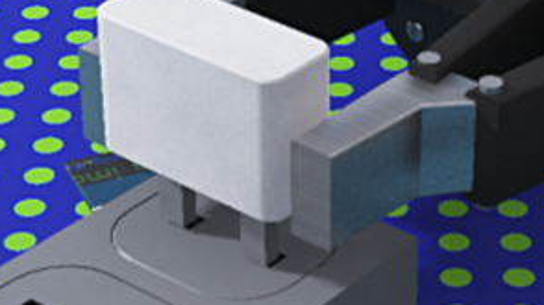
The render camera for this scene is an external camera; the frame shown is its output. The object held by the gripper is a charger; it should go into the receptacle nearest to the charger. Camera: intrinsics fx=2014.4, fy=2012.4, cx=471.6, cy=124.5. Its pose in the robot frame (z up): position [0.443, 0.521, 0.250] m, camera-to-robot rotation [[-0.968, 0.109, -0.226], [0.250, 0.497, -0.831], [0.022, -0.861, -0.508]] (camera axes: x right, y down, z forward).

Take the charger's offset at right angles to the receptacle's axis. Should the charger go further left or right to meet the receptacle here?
right

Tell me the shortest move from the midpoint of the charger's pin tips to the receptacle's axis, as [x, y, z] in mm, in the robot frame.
[-1.3, -1.2, 0.0]

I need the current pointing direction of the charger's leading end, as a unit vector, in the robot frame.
[0.01, -0.02, -1.00]

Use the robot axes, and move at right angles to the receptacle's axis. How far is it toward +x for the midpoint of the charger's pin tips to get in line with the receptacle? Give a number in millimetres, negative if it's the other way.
-1.3

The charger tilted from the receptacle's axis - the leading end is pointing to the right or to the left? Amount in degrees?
1° left

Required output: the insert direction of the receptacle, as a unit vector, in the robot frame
[0.00, 0.00, -1.00]

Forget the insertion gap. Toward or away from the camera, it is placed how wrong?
Too much toward the camera

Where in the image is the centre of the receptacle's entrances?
[224, 236]

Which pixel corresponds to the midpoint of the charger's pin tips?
[218, 238]

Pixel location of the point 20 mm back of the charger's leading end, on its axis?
[216, 155]

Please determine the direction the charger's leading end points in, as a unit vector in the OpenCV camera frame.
[-0.04, 0.85, 0.52]

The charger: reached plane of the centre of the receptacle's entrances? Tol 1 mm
Yes

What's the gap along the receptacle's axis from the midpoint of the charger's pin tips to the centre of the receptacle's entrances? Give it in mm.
0.4 mm

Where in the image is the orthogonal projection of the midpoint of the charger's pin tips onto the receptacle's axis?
[224, 234]

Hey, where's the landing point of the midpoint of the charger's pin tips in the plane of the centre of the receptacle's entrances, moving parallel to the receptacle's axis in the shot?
[218, 240]
